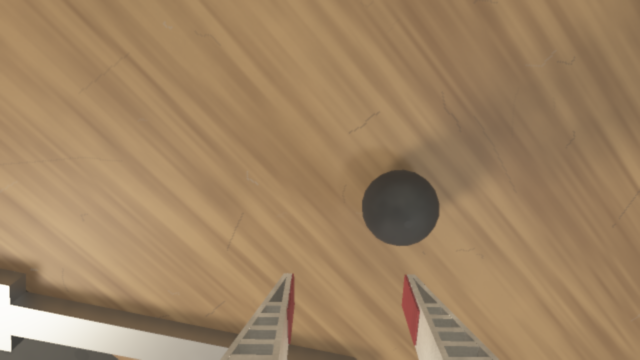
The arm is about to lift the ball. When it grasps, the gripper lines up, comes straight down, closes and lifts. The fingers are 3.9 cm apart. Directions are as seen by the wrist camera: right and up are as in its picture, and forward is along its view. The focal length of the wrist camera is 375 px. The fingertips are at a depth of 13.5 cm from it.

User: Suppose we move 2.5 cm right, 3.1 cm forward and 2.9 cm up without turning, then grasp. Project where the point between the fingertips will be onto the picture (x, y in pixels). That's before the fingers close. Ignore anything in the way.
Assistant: (398, 203)

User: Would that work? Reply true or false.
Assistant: true

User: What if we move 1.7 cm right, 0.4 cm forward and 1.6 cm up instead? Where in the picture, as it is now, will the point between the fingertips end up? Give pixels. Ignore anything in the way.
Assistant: (393, 242)

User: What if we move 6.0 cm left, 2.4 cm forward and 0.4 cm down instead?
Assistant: (203, 281)
